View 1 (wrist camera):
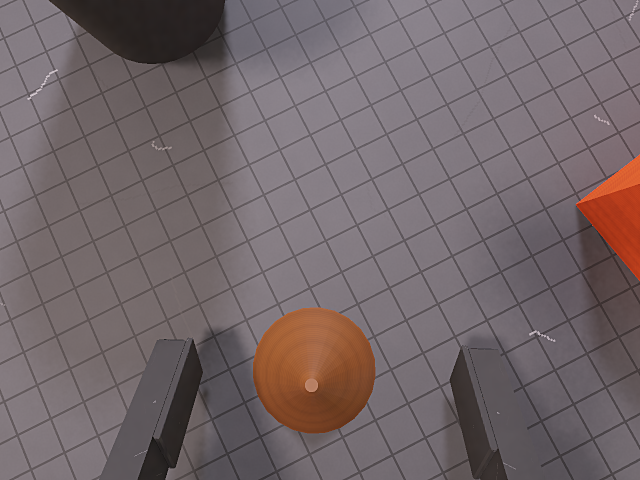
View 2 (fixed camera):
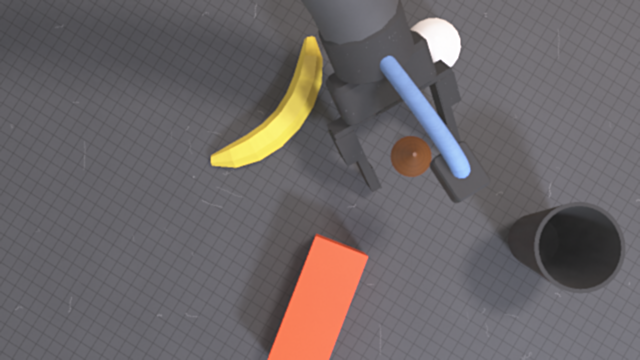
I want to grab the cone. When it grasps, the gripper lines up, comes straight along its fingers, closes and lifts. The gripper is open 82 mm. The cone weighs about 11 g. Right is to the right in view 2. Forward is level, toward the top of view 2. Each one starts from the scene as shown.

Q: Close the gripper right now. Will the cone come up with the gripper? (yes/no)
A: no

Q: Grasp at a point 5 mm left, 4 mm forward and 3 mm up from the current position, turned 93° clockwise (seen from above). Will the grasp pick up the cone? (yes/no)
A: no
